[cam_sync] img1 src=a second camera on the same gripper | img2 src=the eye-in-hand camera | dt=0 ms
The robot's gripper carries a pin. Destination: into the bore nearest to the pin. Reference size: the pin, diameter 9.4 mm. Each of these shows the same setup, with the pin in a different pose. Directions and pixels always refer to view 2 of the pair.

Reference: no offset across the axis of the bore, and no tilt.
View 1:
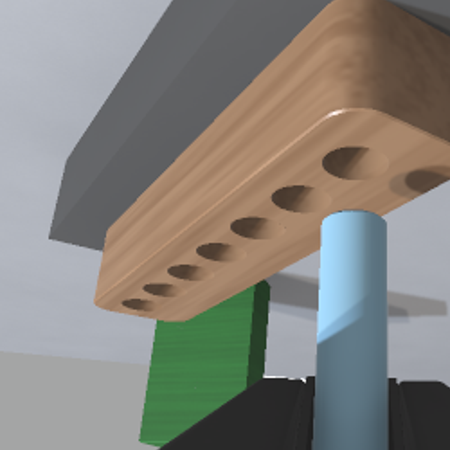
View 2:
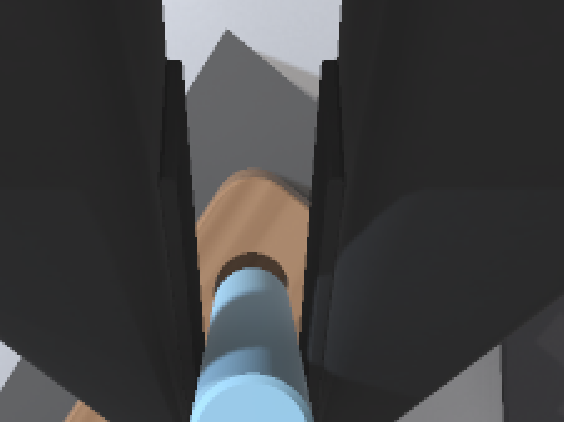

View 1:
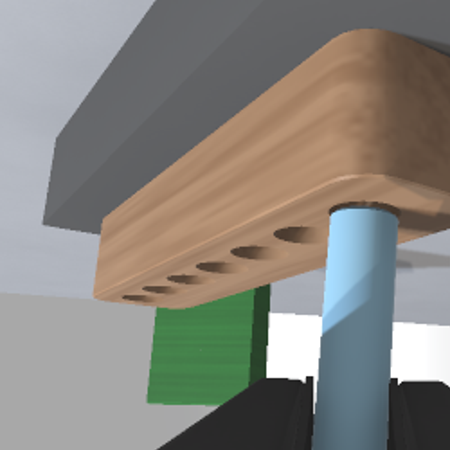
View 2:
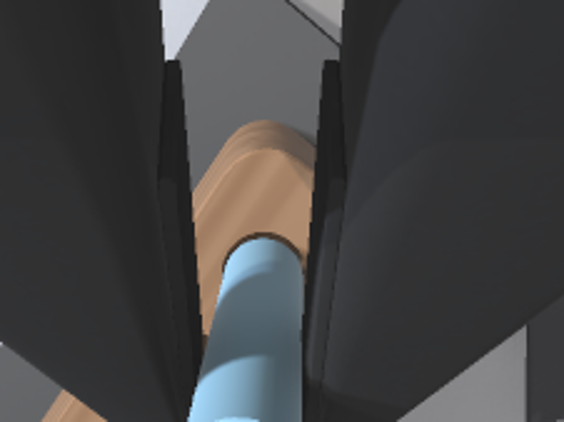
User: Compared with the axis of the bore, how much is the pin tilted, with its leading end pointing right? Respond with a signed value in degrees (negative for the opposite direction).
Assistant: +2.8
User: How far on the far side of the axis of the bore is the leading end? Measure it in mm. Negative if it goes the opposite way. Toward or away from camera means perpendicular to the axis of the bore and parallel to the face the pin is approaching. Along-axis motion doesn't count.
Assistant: +0.2
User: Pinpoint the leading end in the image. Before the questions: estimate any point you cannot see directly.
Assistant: (263, 277)
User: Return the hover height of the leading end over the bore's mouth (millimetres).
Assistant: 0.4

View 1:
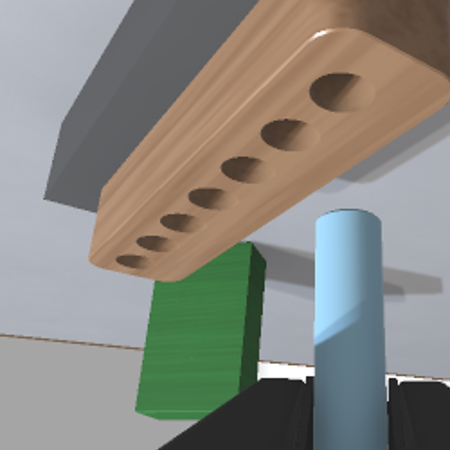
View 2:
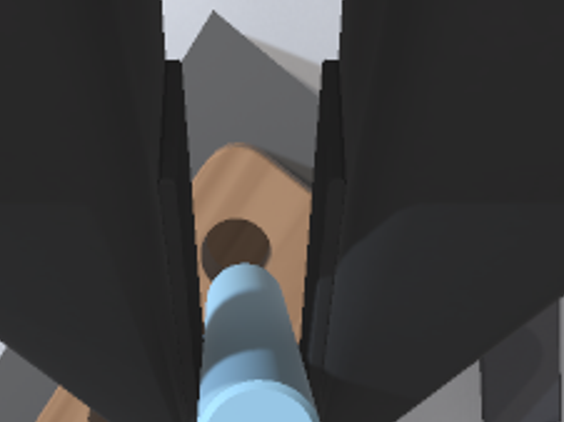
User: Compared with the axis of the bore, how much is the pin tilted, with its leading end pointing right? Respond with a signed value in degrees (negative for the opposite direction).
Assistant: -1.7
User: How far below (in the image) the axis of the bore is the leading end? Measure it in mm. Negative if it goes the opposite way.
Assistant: +2.6
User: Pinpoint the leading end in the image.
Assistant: (245, 302)
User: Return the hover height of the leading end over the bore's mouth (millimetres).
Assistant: 20.2

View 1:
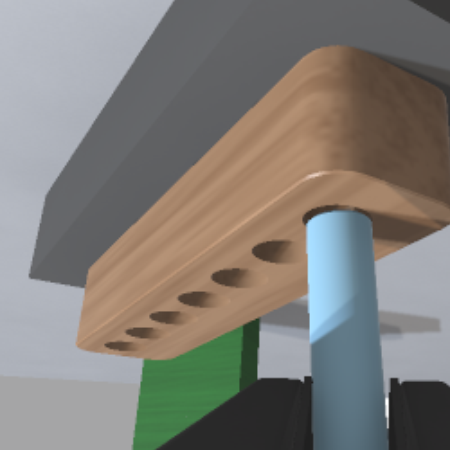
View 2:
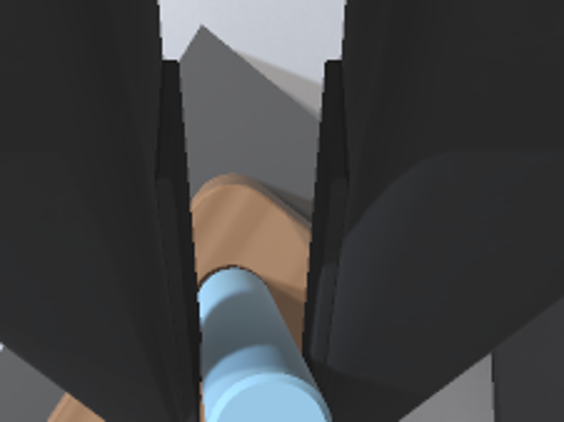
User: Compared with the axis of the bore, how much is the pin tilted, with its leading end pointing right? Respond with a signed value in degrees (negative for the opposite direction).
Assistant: -2.9
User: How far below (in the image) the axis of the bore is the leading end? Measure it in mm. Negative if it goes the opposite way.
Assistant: -0.1
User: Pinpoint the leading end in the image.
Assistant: (233, 307)
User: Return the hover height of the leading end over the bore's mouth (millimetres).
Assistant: 0.4

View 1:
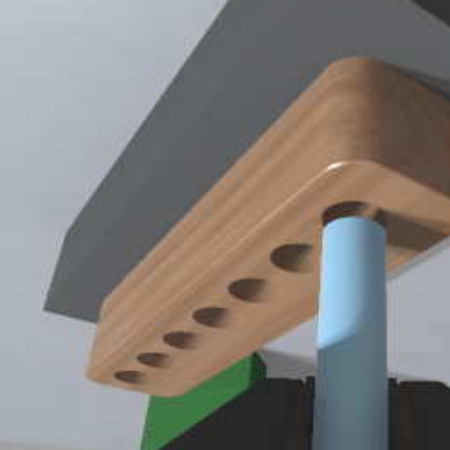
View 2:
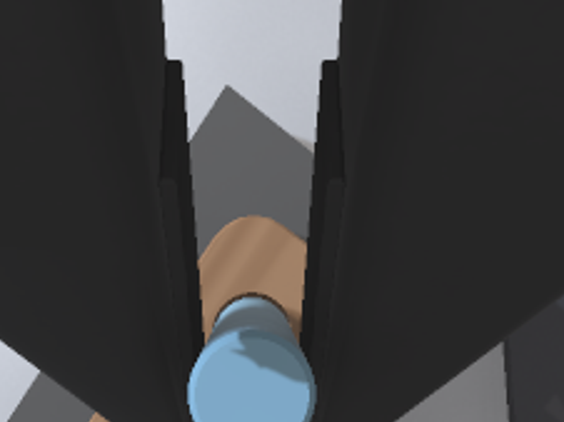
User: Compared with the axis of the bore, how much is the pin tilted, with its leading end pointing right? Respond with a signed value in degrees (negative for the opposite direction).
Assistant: 0.0
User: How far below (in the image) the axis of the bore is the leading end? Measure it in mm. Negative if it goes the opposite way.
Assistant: +0.1
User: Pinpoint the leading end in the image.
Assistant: (252, 336)
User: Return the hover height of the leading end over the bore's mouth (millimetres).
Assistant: 1.9

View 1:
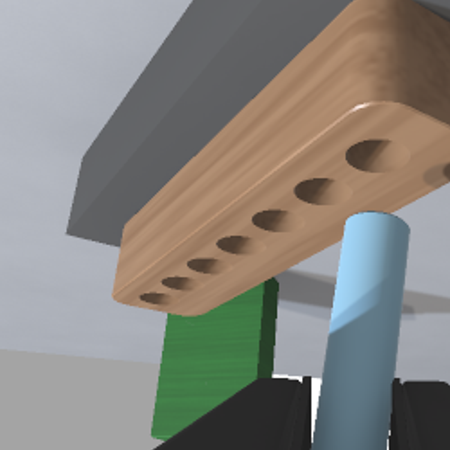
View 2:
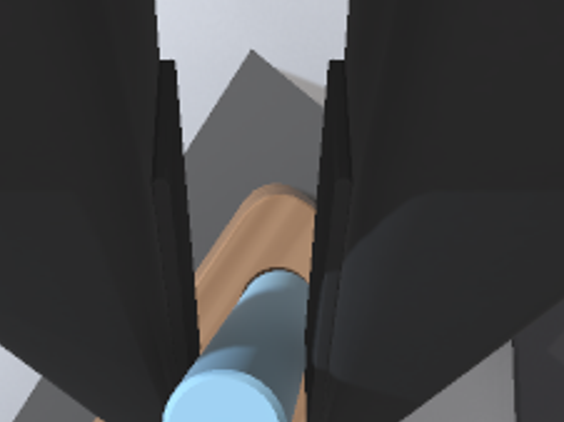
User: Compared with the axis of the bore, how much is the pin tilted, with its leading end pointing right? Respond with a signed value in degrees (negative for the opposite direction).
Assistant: +6.7
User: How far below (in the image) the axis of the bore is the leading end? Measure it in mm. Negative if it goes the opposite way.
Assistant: -1.9
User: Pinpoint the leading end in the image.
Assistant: (280, 309)
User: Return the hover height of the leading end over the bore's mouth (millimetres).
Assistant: 12.4
